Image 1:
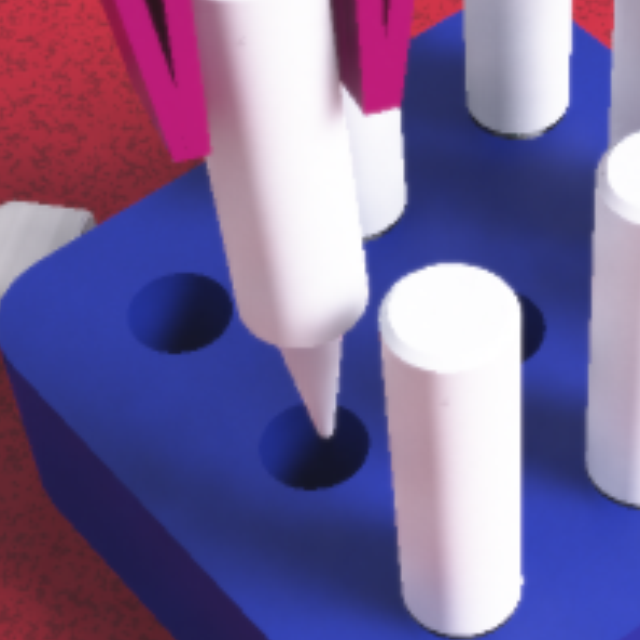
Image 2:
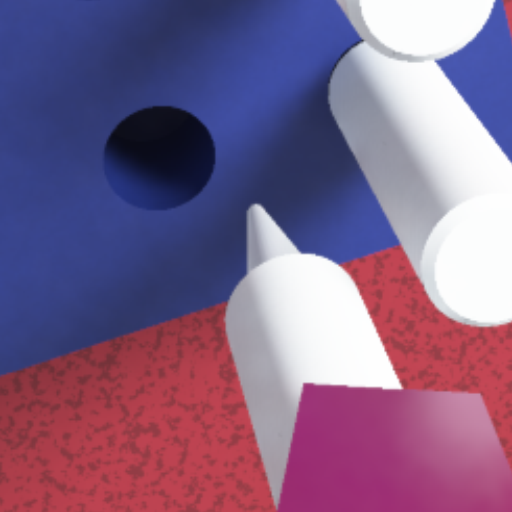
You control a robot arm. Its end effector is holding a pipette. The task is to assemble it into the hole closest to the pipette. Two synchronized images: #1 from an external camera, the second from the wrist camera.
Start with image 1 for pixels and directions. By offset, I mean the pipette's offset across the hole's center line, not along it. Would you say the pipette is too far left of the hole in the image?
No
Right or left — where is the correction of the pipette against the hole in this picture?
Left
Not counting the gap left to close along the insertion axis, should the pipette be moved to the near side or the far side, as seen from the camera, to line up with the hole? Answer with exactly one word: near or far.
far
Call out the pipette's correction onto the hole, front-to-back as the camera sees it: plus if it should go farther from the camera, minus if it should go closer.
+8.8 mm
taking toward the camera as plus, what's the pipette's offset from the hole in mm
+8.8 mm
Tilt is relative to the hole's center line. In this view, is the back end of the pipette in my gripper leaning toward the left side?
Yes
